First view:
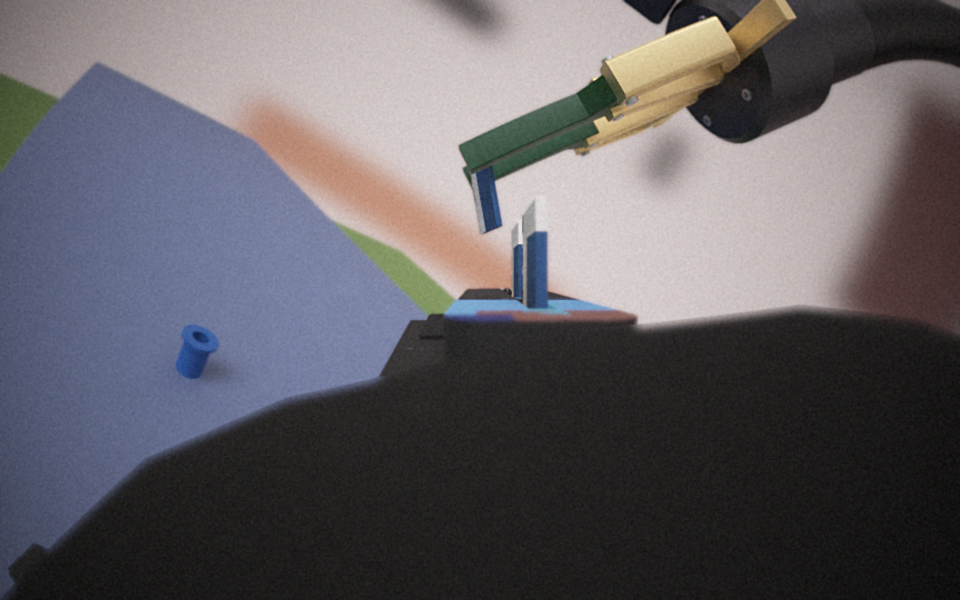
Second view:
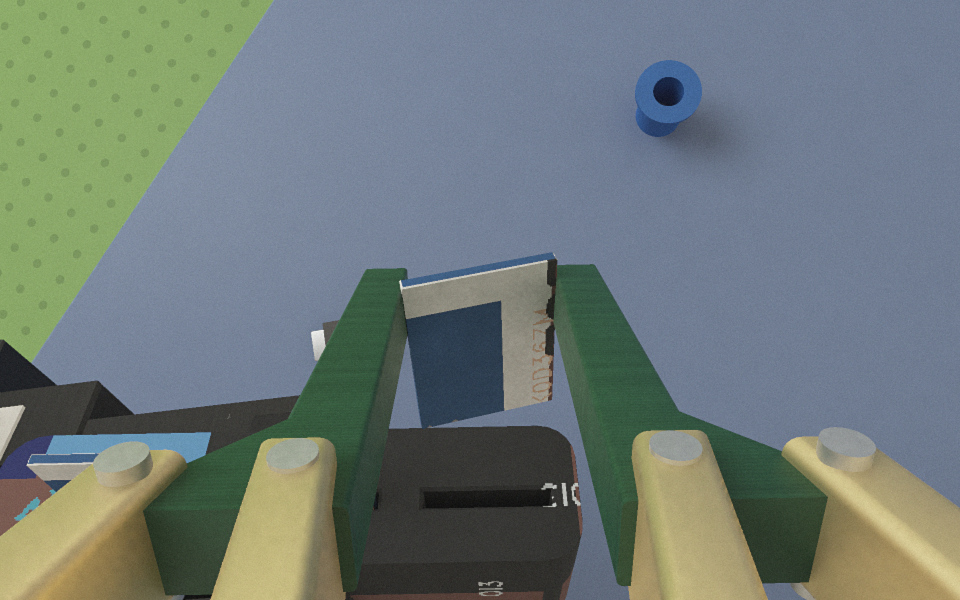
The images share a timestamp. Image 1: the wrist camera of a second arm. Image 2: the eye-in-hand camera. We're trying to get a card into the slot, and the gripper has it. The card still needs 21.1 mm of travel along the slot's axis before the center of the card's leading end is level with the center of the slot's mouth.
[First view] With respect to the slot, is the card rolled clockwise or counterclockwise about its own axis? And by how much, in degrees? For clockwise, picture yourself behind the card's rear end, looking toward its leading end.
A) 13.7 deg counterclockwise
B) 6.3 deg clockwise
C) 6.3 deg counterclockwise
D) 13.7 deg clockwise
A

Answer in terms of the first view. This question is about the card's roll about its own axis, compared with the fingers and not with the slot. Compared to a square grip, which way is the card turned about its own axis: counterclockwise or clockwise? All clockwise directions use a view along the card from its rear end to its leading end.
counterclockwise

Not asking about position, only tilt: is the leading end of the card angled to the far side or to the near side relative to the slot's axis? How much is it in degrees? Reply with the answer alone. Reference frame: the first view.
far side, 1.9 deg

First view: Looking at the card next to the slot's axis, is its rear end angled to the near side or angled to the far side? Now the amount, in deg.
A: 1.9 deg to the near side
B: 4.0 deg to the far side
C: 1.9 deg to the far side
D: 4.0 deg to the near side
A

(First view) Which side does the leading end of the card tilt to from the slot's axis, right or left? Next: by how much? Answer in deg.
right, 9.6 deg

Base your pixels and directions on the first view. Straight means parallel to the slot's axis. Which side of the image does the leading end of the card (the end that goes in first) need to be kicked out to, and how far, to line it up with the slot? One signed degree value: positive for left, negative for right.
9.6°

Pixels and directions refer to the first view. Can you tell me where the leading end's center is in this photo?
(490, 230)

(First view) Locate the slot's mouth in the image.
(509, 289)

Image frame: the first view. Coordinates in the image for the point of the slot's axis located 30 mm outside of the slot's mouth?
(509, 206)

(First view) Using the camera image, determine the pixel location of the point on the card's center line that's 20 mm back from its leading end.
(481, 176)

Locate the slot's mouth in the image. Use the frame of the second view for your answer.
(487, 497)

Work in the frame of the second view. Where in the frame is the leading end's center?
(486, 410)

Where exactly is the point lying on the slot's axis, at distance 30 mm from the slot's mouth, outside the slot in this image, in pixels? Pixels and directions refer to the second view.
(486, 418)

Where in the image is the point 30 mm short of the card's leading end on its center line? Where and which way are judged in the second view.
(479, 279)

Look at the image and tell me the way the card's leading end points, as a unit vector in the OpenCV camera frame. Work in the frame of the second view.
[0.04, 0.77, 0.64]

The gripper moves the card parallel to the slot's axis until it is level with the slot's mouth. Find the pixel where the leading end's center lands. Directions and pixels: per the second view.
(487, 465)

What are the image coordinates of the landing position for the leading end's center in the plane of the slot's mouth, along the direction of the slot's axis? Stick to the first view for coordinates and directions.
(490, 289)

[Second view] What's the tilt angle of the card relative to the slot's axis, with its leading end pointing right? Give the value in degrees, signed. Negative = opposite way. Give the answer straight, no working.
+1.5
